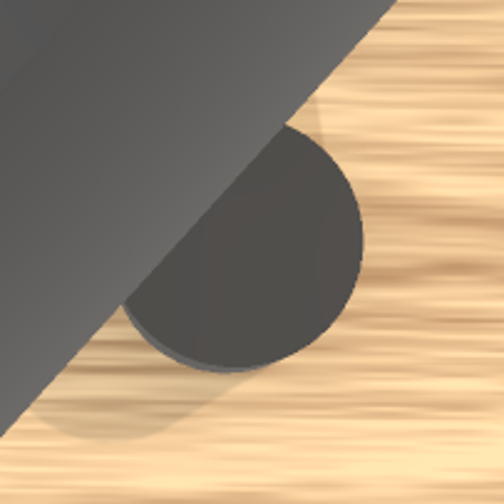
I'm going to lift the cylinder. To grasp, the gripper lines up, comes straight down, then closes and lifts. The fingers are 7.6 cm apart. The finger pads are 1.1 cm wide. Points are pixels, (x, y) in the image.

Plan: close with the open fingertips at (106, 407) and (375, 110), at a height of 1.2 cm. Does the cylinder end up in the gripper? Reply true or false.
true
